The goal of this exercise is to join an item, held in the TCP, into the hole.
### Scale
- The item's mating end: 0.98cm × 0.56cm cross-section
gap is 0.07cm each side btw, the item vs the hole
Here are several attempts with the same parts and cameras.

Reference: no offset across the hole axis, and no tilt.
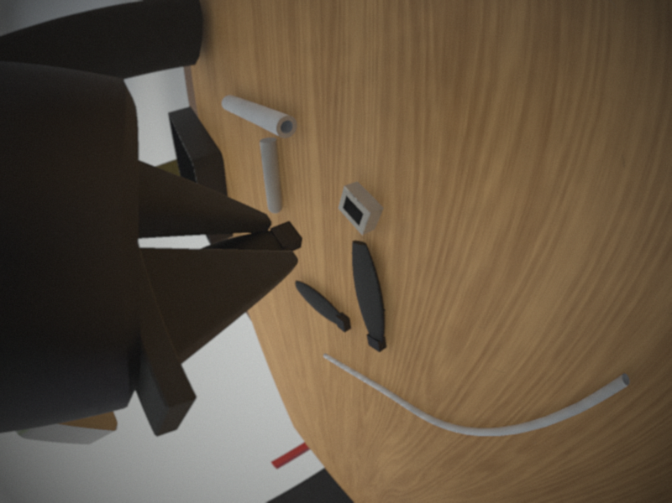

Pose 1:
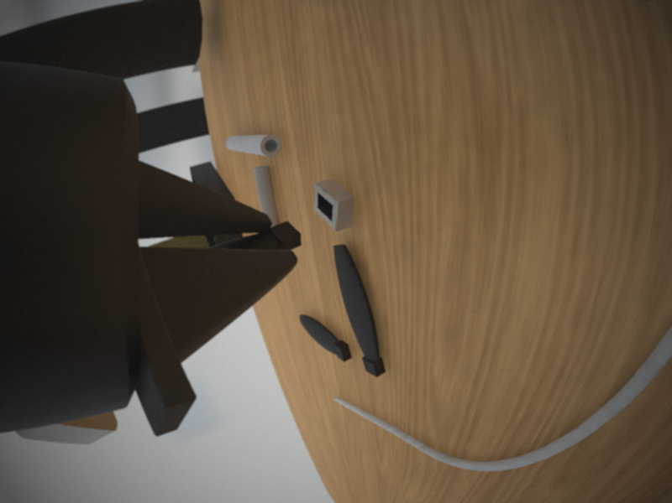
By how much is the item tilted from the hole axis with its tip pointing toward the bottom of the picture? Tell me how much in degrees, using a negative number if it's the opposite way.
-4
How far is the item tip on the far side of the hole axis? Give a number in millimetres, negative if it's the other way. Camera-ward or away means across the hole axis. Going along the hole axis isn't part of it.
-1.1
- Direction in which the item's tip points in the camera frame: [0.80, -0.38, 0.47]

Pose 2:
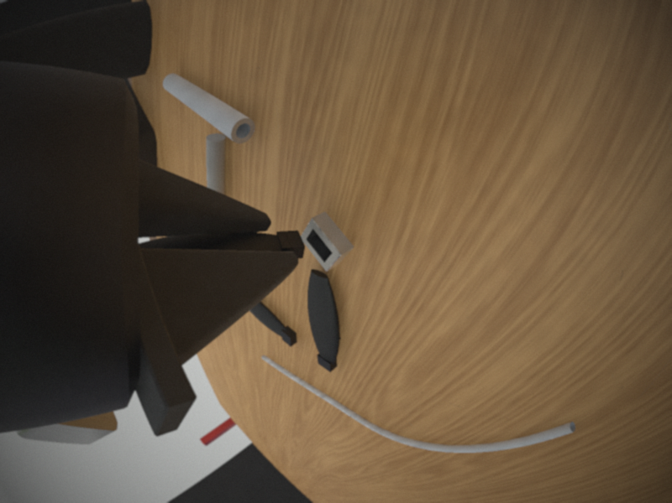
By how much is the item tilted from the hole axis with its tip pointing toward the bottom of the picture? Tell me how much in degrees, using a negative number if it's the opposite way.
23
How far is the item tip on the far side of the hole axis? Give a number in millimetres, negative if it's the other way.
1.2
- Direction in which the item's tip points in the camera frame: [0.91, -0.07, 0.40]

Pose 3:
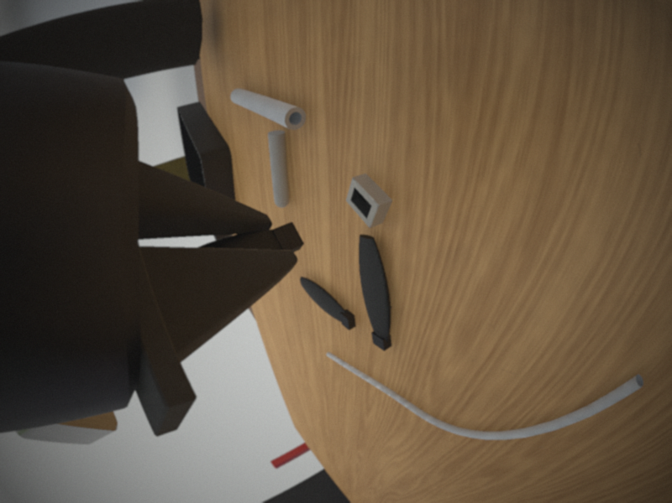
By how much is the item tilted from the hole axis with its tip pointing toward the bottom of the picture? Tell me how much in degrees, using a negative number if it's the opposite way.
-2
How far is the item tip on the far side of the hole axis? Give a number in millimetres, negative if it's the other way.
3.6
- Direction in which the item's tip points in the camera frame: [0.80, -0.38, 0.47]

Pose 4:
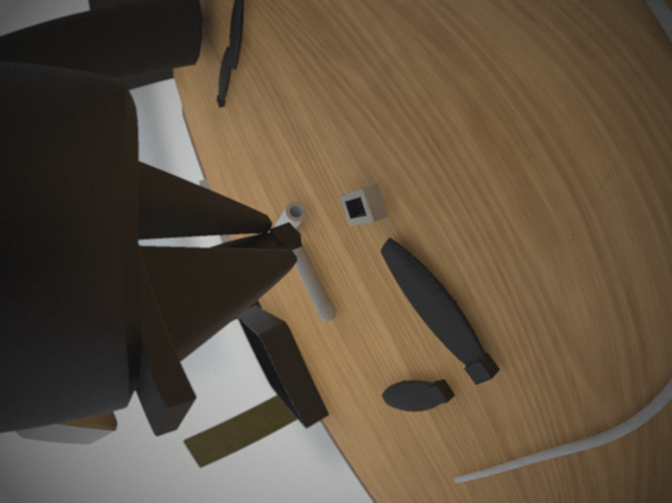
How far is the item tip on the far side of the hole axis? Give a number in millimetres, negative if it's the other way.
6.2
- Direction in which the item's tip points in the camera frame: [0.84, -0.35, 0.42]

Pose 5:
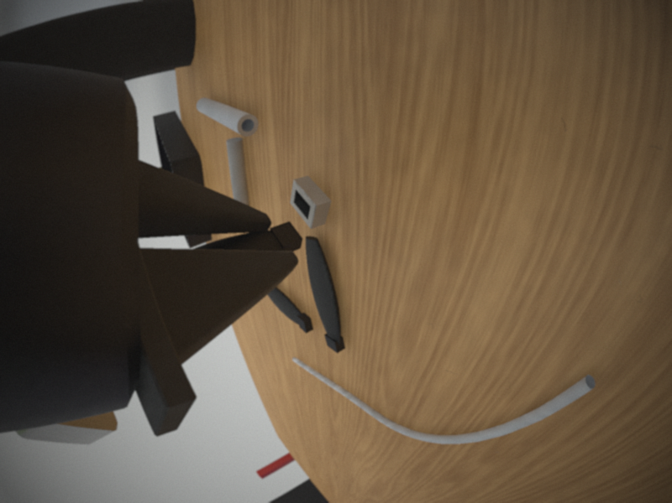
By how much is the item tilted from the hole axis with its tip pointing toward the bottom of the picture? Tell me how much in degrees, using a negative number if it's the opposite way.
0
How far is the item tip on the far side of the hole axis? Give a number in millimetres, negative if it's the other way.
-8.8
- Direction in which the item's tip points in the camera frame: [0.79, -0.35, 0.51]

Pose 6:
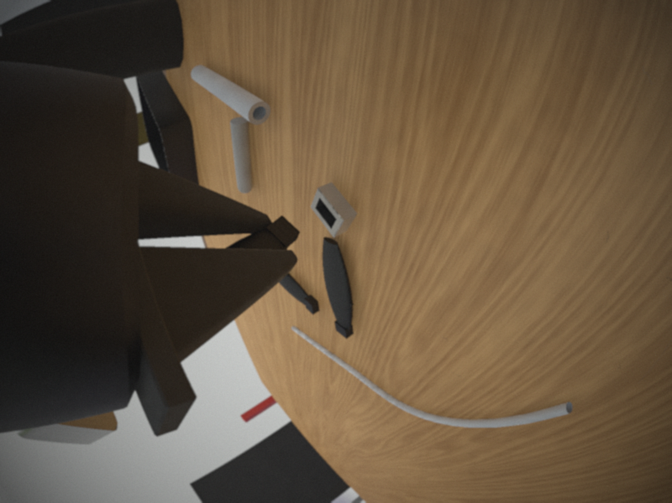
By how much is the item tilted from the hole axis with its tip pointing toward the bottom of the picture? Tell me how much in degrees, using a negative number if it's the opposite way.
-12
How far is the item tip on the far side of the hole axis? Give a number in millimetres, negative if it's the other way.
-1.2
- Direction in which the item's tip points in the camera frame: [0.60, -0.60, 0.52]
